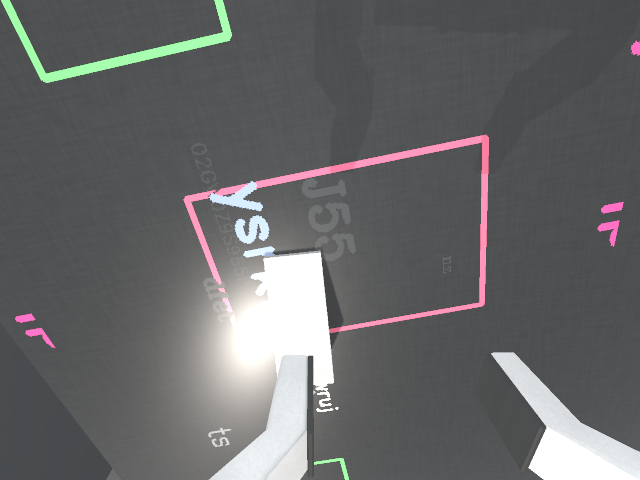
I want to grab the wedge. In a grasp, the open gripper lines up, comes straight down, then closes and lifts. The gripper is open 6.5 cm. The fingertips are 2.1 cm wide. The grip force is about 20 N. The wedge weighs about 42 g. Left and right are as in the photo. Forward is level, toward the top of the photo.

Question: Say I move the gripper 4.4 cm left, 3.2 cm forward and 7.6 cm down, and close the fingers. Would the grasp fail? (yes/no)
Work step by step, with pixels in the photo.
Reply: Open fingertips: (236, 229) and (348, 229)
Their height above the table: 0.5 cm
Way in: clear.
Between the pads: nothing. They close 1.3 cm to the side of it.
Answer: yes

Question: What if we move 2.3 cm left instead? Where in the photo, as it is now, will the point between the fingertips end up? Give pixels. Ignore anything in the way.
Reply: (336, 375)

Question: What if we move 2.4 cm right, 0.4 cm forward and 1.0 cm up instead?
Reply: (472, 388)
